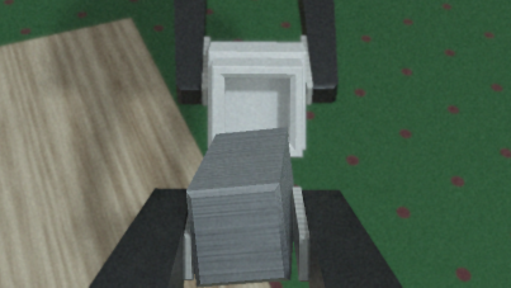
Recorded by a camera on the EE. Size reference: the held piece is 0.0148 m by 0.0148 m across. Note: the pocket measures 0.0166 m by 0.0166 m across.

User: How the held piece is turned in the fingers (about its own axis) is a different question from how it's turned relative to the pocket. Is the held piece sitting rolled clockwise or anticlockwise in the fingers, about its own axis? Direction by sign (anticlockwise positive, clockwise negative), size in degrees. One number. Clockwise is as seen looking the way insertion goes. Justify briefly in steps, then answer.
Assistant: Across its leading end, its midline runs from (224, 168) to (287, 162)
Square in the fingers, that would run from (224, 164) to (287, 166)
So it's rolled about 7° anticlockwise
So: 7
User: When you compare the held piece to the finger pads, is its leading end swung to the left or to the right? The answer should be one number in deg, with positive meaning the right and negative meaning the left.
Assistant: 5
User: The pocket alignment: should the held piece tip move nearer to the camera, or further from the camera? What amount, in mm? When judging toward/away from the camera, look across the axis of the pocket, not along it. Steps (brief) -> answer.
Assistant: Leading end at (255, 165), pocket at (257, 112)
Gap along the axis ≈ 30.8 mm
Pushed straight in, it lands at (254, 119)
Its miss has a component of 7.4 px further from the camera
Scale that way ≈ 3.97 px/mm
Offset = 7.4 / 3.97 = 1.9 mm
So: 1.9 mm nearer
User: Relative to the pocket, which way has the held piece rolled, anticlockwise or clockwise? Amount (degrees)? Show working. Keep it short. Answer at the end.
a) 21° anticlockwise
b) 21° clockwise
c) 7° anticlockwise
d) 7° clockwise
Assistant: Across its leading end, its midline runs from (224, 168) to (287, 162)
Matched to the pocket, that would run from (224, 164) to (287, 166)
So it's rolled about 7° anticlockwise
So: c
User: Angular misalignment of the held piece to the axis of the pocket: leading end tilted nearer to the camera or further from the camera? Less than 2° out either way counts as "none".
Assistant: further
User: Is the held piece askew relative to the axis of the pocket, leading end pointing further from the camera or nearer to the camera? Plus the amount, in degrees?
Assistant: 4° further
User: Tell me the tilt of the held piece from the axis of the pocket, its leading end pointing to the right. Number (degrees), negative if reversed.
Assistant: 5
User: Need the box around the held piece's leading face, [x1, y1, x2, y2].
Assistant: [221, 130, 290, 200]
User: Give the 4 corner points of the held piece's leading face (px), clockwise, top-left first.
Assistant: (221, 136), (283, 130), (290, 194), (228, 200)
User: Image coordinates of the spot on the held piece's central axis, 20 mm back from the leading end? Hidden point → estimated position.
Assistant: (247, 199)
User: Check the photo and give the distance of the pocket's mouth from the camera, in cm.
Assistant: 18.1 cm
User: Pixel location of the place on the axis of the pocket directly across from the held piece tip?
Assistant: (259, 156)
